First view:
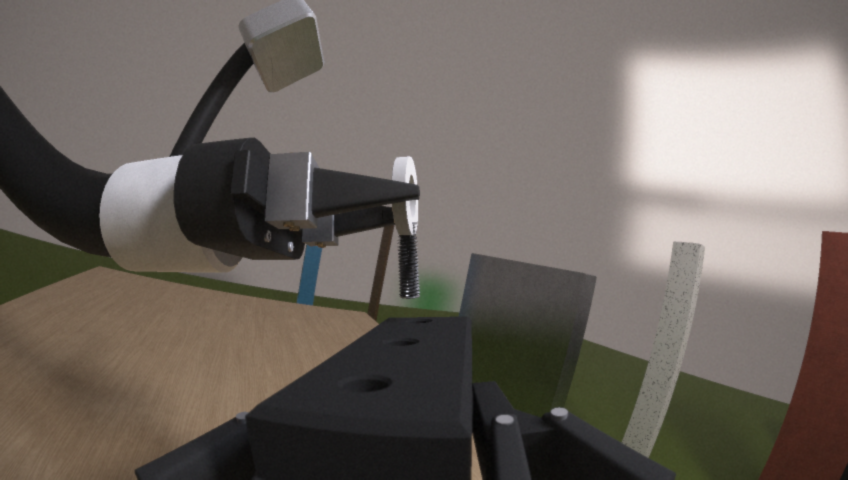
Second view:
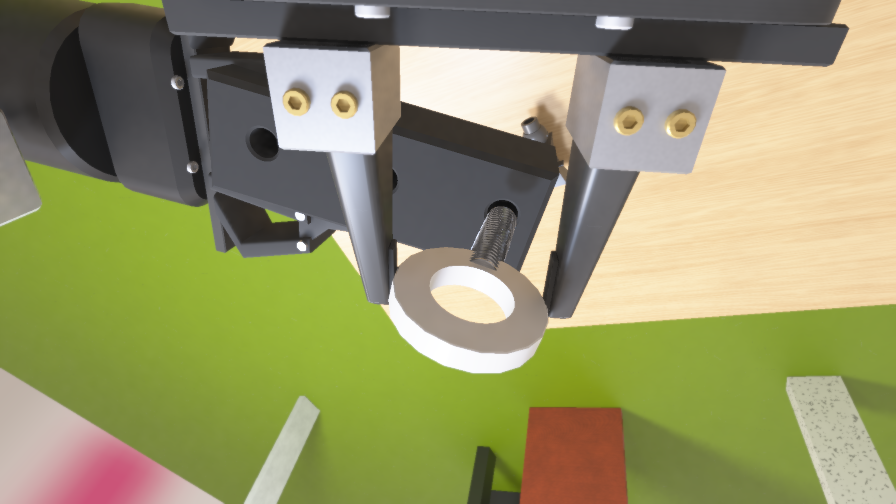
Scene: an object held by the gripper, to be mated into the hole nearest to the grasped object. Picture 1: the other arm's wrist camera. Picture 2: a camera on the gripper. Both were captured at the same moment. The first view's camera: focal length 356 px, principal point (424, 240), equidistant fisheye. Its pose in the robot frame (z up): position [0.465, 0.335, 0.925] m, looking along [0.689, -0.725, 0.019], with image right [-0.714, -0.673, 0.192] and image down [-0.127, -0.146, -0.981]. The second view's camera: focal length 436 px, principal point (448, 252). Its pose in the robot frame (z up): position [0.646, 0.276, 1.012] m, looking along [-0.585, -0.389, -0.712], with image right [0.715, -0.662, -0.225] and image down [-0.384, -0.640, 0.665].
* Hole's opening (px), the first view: (419, 320)
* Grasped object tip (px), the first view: (409, 296)
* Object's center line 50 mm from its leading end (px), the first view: (405, 189)
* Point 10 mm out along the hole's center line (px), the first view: (418, 300)
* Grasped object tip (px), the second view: (501, 219)
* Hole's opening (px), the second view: (502, 215)
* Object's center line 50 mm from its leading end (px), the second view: (465, 310)
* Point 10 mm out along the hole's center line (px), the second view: (500, 228)
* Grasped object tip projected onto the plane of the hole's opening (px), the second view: (503, 205)
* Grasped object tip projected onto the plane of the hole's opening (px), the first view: (410, 321)
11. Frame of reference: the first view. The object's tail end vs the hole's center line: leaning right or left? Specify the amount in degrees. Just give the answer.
0°
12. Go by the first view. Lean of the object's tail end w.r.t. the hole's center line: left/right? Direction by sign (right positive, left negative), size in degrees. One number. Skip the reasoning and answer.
0
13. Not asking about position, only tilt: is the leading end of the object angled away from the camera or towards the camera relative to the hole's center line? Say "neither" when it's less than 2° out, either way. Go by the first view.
Away
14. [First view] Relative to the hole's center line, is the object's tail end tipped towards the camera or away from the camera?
Towards
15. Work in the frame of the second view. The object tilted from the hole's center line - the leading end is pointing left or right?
Right
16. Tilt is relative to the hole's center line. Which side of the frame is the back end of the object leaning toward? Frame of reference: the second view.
Left
